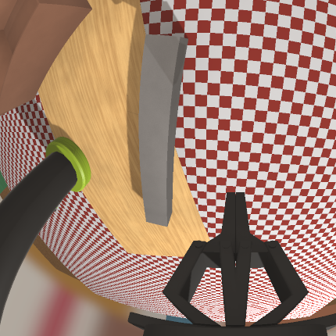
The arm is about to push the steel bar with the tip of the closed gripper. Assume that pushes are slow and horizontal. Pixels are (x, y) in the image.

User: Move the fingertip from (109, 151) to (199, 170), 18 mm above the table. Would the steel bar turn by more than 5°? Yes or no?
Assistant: Yes
